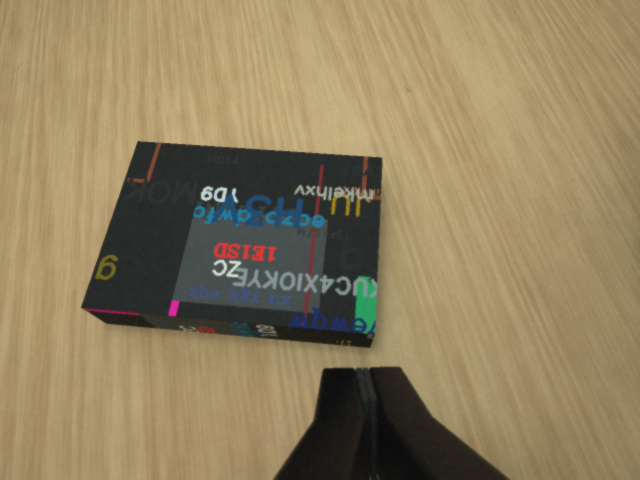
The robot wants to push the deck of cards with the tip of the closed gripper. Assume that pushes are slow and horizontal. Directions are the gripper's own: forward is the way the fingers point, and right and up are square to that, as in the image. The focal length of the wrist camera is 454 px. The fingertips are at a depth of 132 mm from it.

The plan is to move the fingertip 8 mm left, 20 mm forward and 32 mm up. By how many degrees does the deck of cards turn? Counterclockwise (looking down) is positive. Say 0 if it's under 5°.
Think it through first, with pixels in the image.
The push goes from (362, 402) to (332, 280).
In the image, it goes mostly up.
The center of mass is at (247, 238).
The push's line passes right of the center of mass.
Pushing up, right of the center of mass, turns it counterclockwise.
Answer: 18
